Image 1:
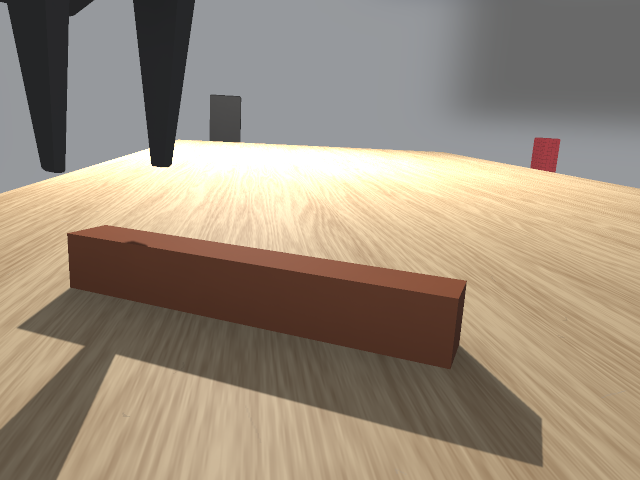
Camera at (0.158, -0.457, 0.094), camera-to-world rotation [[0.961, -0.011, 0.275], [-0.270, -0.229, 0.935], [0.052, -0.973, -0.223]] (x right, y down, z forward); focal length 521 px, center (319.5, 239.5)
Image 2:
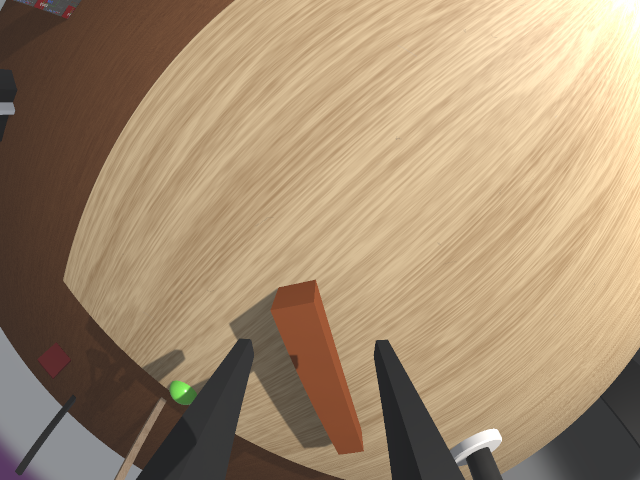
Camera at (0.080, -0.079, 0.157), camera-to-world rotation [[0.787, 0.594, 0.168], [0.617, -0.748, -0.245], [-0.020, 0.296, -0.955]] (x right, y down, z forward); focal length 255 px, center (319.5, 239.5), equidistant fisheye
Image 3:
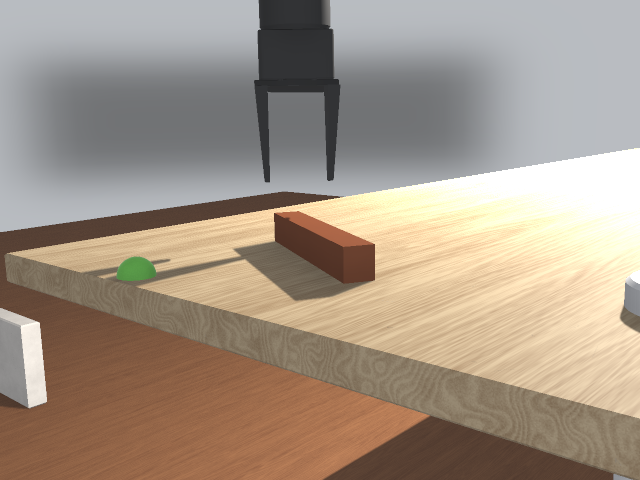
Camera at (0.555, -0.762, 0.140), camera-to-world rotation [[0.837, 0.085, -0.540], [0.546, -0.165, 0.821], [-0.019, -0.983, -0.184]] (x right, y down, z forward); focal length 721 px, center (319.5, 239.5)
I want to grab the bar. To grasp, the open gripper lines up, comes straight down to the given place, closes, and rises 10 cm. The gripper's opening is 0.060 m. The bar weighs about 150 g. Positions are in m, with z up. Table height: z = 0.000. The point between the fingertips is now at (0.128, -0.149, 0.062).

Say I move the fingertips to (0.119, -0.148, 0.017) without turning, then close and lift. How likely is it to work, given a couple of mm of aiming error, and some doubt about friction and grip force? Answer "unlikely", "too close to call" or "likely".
too close to call
